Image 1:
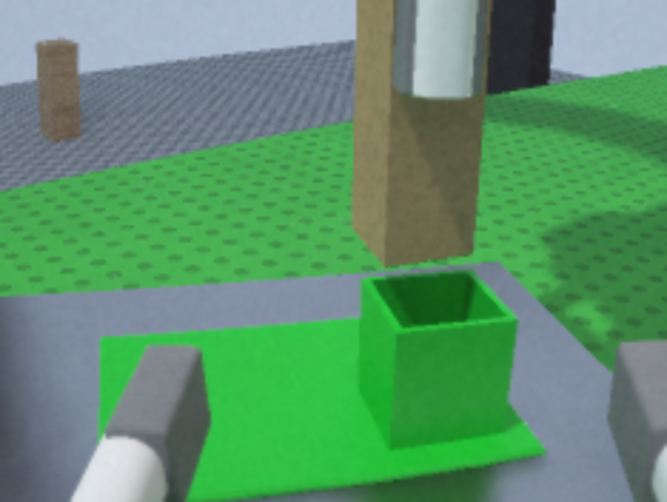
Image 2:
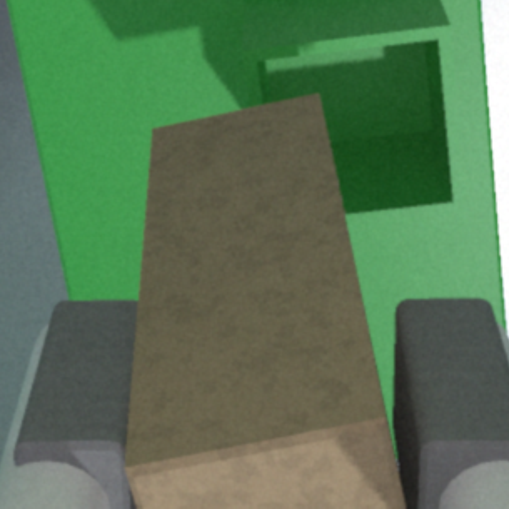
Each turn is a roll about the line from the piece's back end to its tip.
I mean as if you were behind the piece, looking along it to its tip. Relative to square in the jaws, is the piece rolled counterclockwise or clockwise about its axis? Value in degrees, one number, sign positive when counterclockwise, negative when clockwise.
11
